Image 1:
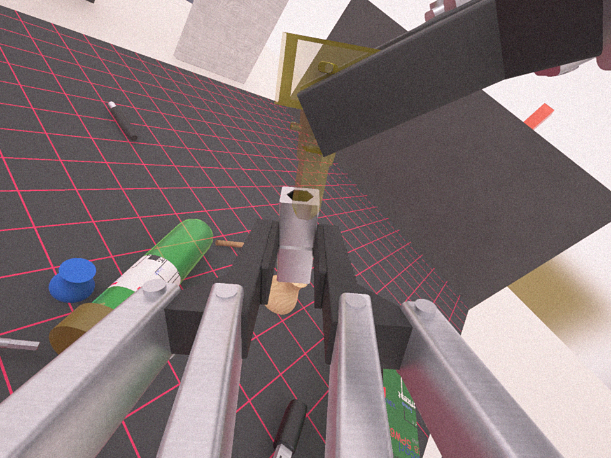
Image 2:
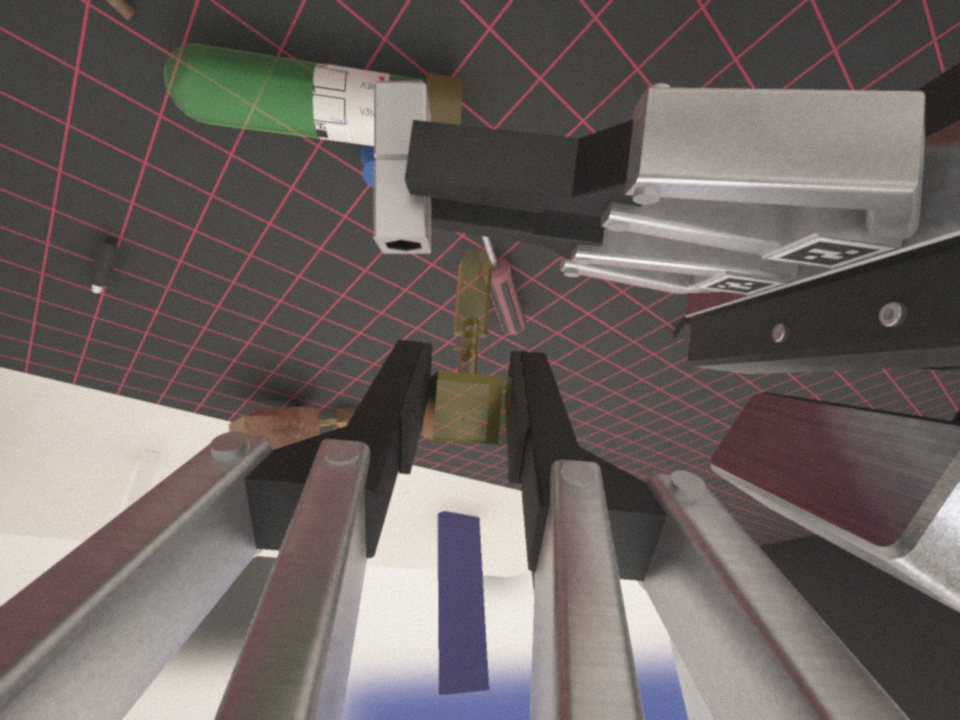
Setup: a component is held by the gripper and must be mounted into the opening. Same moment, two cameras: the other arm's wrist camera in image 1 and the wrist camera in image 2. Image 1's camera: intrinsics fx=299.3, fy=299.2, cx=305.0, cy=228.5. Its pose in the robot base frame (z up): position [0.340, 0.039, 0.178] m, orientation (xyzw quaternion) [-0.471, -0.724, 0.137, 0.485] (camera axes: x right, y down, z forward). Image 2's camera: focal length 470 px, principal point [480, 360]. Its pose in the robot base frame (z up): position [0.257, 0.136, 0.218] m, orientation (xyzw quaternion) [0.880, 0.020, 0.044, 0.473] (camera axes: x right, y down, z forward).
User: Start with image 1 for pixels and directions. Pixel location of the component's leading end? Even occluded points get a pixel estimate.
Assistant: [304, 215]

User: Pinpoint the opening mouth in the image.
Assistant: [300, 195]

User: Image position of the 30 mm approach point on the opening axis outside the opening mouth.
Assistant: [307, 101]

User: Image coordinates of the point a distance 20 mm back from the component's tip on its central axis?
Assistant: [317, 147]

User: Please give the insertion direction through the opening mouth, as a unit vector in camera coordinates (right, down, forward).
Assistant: [-0.08, 0.83, 0.55]

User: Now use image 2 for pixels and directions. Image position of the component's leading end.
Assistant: [476, 253]

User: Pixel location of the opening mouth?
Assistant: [403, 245]

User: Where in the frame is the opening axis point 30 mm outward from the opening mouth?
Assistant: [404, 373]

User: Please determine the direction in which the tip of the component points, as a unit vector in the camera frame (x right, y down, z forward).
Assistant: [0.07, -0.99, 0.14]

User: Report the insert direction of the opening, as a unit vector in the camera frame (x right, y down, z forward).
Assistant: [-0.01, -1.00, 0.05]

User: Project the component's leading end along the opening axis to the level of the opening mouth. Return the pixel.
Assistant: [476, 243]

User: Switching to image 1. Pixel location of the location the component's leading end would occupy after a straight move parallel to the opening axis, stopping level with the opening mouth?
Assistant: [303, 222]

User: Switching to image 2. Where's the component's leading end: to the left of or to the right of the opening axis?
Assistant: Right

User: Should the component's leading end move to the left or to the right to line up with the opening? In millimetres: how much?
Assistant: 16.8 mm left

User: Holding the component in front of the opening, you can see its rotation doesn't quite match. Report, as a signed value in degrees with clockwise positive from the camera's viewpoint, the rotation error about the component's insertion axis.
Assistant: +10 degrees

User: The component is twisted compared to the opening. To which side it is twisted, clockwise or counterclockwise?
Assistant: Clockwise

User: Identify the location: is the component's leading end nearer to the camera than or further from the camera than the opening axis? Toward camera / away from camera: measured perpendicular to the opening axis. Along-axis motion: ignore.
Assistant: Nearer

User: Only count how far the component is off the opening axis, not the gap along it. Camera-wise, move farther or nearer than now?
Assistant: Farther

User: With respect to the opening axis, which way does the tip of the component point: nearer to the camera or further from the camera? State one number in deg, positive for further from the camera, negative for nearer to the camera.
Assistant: 5

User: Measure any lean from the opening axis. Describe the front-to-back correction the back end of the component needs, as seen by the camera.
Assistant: Leaning away from the camera

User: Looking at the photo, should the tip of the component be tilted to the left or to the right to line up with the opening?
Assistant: To the left.

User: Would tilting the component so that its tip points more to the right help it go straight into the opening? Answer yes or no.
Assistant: no
